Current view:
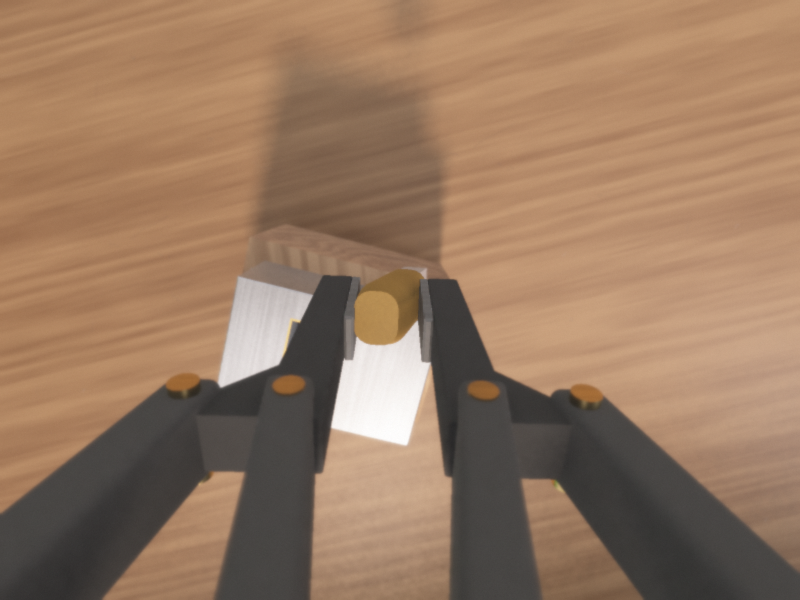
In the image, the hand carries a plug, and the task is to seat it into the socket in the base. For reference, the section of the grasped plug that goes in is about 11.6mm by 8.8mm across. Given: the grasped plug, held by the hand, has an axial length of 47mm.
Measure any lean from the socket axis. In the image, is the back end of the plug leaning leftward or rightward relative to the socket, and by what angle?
Leftward, 12°

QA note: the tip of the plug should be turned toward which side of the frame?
Left

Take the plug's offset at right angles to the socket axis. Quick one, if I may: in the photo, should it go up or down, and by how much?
Down, 19.4 mm

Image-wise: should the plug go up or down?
Down

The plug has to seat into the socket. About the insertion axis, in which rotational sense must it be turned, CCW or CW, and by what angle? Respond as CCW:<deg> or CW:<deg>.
CW:13

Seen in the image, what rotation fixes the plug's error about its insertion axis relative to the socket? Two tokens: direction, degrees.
clockwise 13

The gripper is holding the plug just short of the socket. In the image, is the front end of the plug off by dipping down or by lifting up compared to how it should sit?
down

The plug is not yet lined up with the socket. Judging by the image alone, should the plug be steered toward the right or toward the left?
Toward the left

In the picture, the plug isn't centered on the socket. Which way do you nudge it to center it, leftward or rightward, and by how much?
Leftward, 37.0 mm
